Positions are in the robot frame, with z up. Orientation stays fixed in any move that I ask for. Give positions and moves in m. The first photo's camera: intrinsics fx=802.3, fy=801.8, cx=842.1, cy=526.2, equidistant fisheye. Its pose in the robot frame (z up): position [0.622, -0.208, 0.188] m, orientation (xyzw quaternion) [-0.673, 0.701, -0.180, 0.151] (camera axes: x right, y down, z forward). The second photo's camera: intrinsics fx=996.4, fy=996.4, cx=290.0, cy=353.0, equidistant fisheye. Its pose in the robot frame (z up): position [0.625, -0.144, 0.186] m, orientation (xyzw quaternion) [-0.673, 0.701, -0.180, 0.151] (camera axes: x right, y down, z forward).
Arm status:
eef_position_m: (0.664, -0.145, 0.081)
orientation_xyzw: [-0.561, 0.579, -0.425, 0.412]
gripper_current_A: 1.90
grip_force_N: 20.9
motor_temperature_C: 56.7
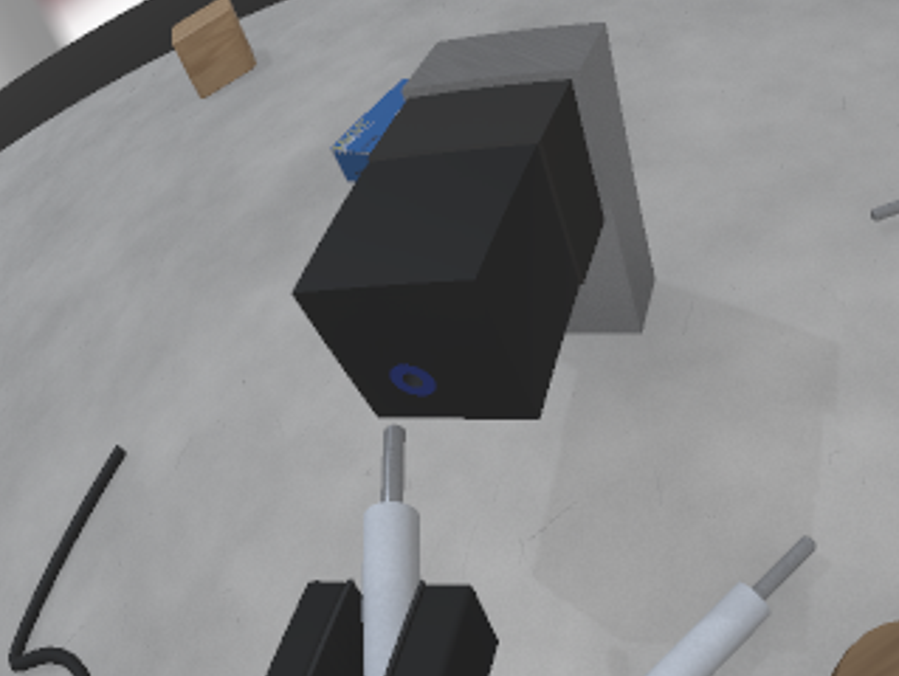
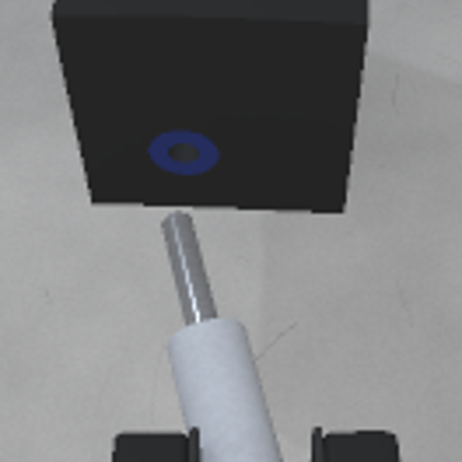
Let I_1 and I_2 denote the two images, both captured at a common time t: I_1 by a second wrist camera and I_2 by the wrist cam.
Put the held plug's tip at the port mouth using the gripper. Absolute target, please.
(0.675, -0.146, 0.081)
